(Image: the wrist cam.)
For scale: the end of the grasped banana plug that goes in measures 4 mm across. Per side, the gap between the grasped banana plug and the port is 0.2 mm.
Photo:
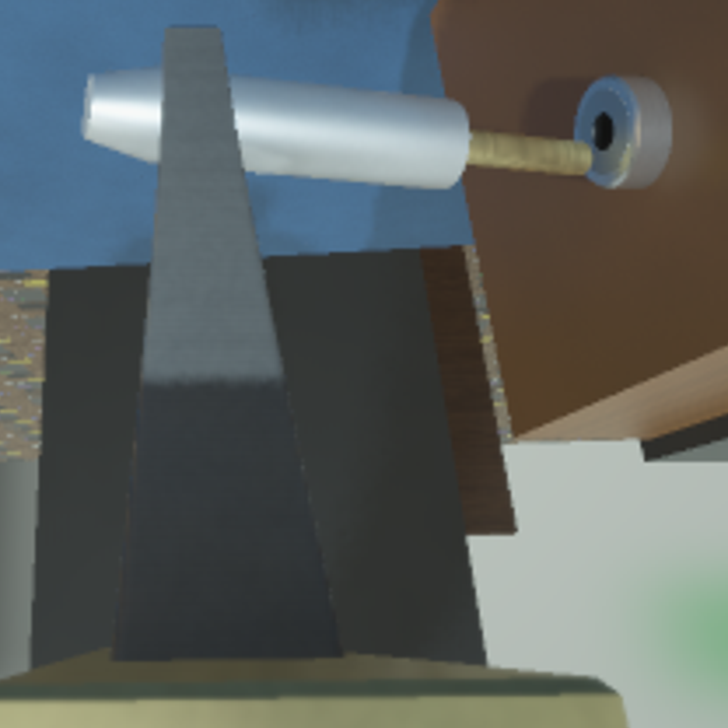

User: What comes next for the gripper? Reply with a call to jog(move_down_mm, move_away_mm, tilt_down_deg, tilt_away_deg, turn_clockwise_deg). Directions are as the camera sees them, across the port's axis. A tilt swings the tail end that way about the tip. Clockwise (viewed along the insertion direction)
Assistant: jog(-3.3, -1.2, 4, 8, 0)
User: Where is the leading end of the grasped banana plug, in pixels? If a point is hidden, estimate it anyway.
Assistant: (584, 159)
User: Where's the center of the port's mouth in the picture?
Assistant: (603, 131)
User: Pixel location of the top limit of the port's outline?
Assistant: (603, 112)
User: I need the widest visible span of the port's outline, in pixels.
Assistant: 38 px
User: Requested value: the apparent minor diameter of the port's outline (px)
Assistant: 22 px
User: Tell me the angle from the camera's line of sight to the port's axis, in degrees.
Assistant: 59.4°
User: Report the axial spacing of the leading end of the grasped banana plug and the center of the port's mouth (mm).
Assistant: 1 mm
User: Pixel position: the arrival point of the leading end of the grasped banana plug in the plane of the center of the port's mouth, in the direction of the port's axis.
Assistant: (596, 159)
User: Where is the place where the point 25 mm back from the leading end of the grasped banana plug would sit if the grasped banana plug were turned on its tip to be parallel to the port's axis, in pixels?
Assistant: (375, 154)
